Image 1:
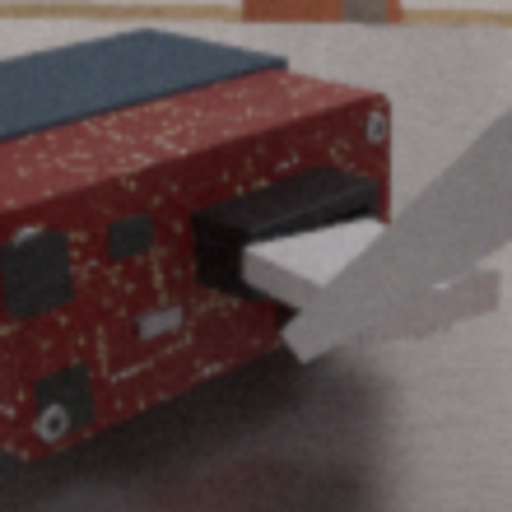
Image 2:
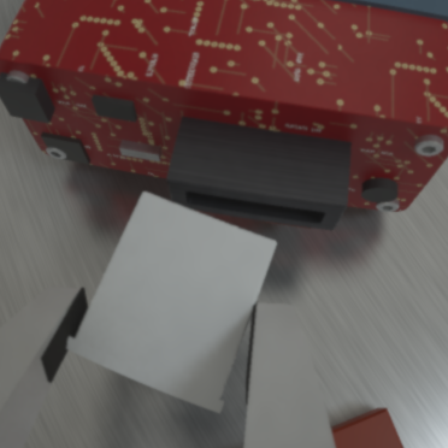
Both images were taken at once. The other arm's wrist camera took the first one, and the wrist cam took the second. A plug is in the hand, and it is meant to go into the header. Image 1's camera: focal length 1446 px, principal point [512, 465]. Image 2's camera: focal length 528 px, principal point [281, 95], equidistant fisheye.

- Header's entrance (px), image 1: [319, 240]
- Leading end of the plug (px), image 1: [308, 249]
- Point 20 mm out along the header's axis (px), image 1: [418, 270]
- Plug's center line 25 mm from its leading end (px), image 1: [414, 299]
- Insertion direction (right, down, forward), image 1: [-0.82, -0.30, 0.49]
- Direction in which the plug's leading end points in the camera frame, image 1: [-0.69, -0.38, 0.61]
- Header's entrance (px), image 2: [254, 208]
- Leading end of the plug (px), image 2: [209, 221]
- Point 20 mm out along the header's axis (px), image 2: [237, 320]
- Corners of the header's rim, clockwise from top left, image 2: [184, 190], [326, 212], [320, 224], [187, 203]
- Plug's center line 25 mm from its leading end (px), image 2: [152, 357]
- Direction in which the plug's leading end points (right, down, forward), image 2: [0.31, -0.78, 0.54]
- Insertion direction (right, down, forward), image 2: [0.12, -0.82, 0.56]
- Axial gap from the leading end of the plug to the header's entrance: 4.3 mm
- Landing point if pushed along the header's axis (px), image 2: [213, 198]
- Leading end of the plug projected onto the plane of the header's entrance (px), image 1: [288, 242]
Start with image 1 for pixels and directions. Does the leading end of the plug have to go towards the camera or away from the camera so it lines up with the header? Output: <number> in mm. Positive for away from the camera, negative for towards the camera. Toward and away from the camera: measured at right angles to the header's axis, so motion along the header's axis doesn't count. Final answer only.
+7.3
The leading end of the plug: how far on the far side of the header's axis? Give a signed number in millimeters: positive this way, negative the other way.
-7.3
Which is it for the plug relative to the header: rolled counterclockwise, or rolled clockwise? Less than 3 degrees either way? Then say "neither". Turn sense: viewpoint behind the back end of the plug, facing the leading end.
neither
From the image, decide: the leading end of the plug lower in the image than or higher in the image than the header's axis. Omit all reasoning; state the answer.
Lower
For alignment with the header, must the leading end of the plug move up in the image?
Yes
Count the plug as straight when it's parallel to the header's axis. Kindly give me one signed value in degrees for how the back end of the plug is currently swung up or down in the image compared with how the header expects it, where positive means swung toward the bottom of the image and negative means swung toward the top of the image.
+6°
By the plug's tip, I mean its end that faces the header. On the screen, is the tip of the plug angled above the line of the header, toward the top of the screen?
Yes
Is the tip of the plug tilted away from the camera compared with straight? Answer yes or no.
yes
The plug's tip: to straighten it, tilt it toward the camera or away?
Toward, by 10°.
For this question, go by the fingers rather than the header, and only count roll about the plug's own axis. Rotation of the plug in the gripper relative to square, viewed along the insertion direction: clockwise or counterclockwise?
Clockwise
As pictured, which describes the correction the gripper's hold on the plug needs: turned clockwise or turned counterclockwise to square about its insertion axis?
It needs to be turned counterclockwise.
